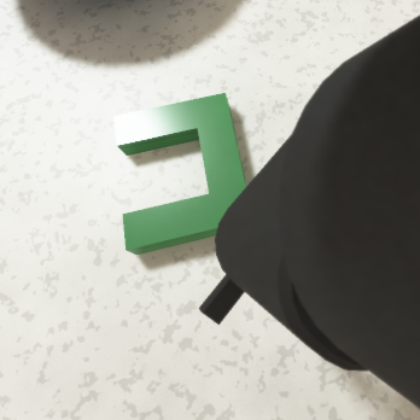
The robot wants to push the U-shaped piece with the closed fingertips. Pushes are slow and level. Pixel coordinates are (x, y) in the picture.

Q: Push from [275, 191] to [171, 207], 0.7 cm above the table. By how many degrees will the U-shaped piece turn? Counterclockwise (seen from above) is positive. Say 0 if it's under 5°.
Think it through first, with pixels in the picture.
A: In the picture, it goes mostly left.
The center of mass is at [192, 167].
The push's line passes below the center of mass.
Pushing left, below the center of mass, turns it clockwise.
Answer: -41
